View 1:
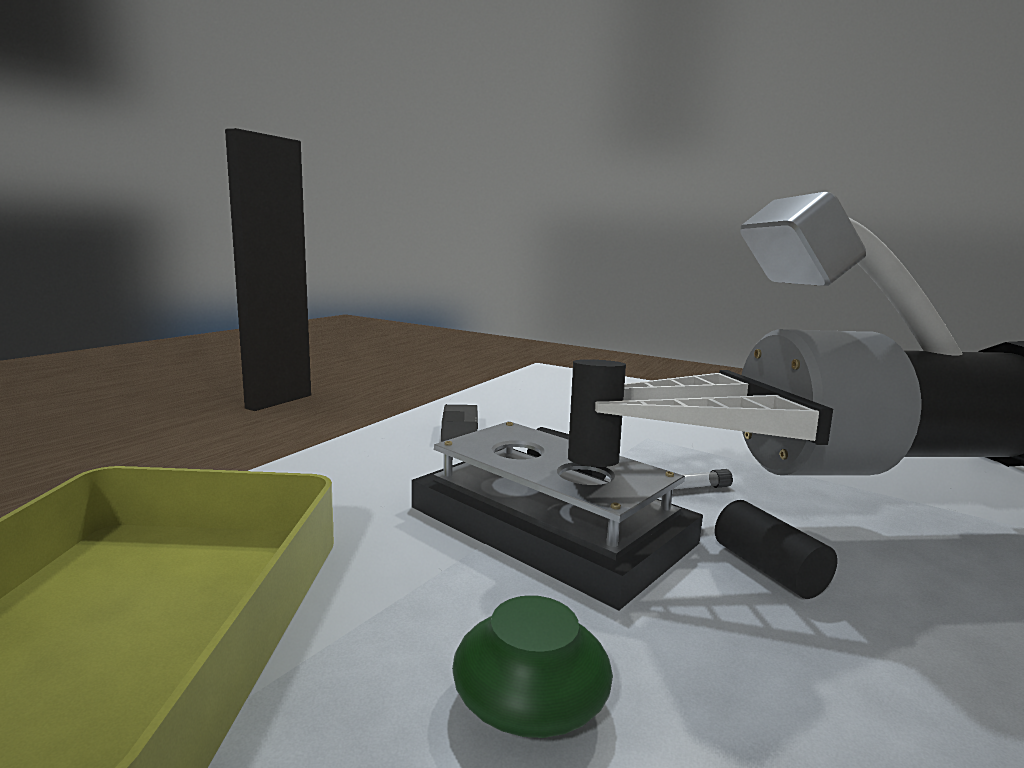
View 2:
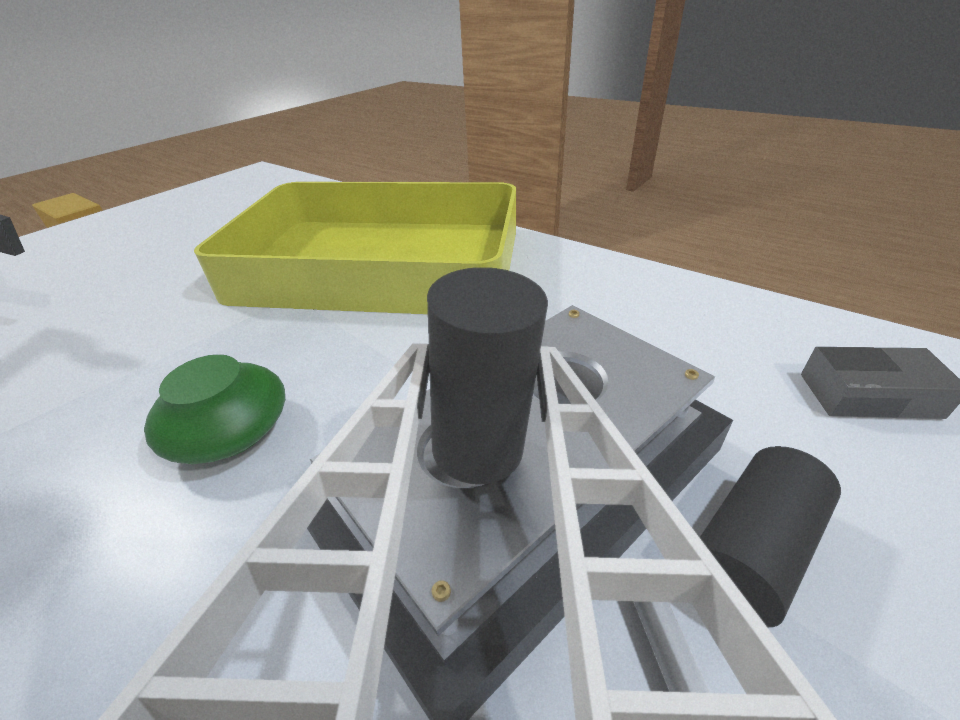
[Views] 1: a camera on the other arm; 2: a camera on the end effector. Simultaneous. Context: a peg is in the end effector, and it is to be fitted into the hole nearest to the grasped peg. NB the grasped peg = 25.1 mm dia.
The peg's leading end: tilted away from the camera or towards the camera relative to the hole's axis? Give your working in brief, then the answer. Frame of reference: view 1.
Leading end at (593, 459)
30 mm back along its center line: (597, 399)
If it were straight, that would be at (598, 400)
The difference has a component of 1.4 px away from the camera
At about 0.55 px/mm, that's 1.4 / 0.55 = 2.5 mm
Its top leans asin(2.5 / 30) = 5° that way, so its leading end points towards the camera
Answer: towards
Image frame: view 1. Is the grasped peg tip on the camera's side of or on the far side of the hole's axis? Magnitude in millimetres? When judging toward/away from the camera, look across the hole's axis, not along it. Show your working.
View 1: leading end at (593, 459), hole at (585, 472)
View 2: leading end at (477, 445), hole at (465, 446)
Let g be the gap along the axis, d the offset away from view 1's camera, and s the offset to the right in view 1
s ≈ 3.1 mm
In view 1 it looks 6.9 mm out along the axis: 0.93 g + 0.38 d = 6.9
In view 2 it looks 3.3 mm across the axis (right is positive): 0.93 d - 0.38 s = 3.3
Solving: g = 5.5 mm, d = 4.8 mm
Answer: 4.8 mm to the far side
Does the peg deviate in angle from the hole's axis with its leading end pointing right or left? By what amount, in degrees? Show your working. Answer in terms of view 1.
Leading end at (593, 459)
30 mm back along its center line: (597, 399)
If it were straight, that would be at (598, 400)
The difference has a component of 1.1 px left
At about 2.1 px/mm, that's 1.1 / 2.1 = 0.5 mm
Its top leans asin(0.5 / 30) = 1° that way, so its leading end points right
Answer: 1 deg right
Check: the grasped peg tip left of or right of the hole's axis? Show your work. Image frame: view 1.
Leading end at (593, 459), hole at (585, 472)
Gap along the axis ≈ 5.5 mm
Pushed straight in, it lands at (592, 469)
Its miss has a component of 6.3 px right
Scale that way ≈ 2.06 px/mm
Offset = 6.3 / 2.06 = 3.1 mm
Answer: right
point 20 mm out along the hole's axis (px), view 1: (588, 433)
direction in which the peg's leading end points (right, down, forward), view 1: [-0.04, 0.99, 0.16]
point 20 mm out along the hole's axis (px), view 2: (460, 396)
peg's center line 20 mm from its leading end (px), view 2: (481, 393)
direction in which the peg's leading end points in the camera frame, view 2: [-0.05, 0.76, 0.64]
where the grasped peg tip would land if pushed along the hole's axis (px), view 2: (478, 458)
